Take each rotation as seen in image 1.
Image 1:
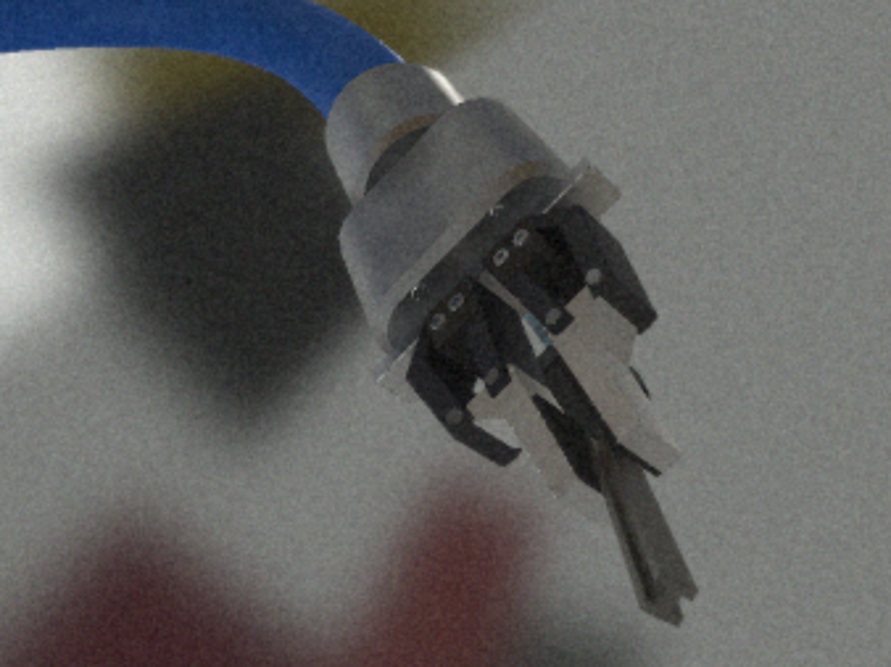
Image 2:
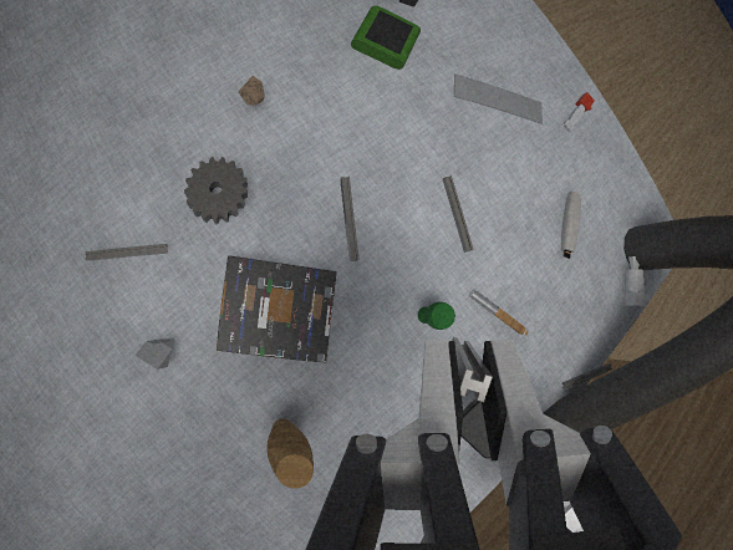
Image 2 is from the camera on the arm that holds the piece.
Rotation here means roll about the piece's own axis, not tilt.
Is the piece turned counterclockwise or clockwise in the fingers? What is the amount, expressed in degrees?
Counterclockwise, 17 deg
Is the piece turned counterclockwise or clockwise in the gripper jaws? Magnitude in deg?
Counterclockwise, 17 deg
